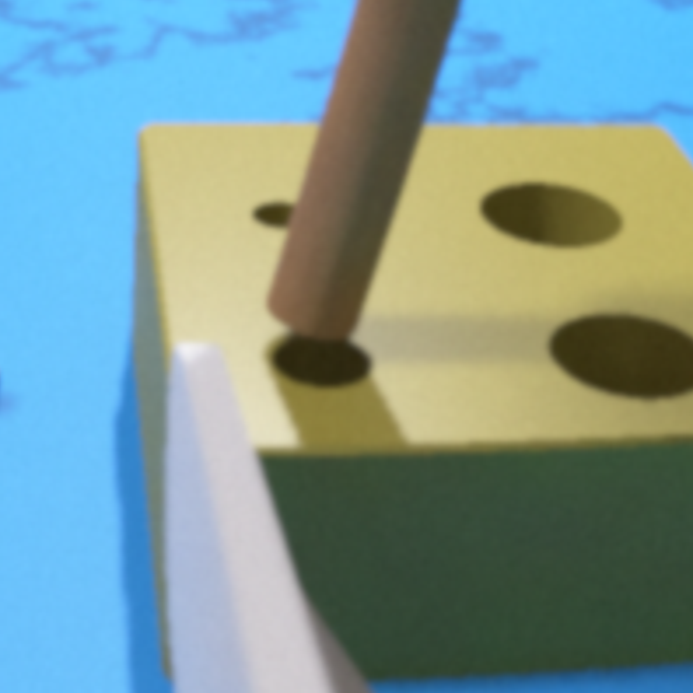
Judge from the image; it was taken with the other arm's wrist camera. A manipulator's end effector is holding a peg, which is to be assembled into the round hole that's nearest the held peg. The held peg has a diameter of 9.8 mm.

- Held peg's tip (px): (311, 314)
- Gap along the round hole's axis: 0.28 cm
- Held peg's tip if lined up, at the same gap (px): (324, 336)
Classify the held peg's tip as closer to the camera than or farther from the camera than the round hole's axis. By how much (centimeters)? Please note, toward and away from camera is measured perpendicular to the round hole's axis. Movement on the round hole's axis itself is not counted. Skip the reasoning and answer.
0.43 cm farther
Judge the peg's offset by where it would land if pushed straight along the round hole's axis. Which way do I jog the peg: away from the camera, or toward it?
toward
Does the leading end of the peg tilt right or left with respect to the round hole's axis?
Left
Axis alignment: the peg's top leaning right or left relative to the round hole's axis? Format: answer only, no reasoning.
Right
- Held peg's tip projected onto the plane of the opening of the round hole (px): (309, 338)
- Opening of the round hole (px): (322, 361)
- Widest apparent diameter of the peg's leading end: 96 px
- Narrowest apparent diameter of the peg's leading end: 42 px
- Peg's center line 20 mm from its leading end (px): (367, 137)
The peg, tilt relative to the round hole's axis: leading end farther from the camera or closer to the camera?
Closer
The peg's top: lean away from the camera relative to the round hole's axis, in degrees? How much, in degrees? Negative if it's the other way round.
3
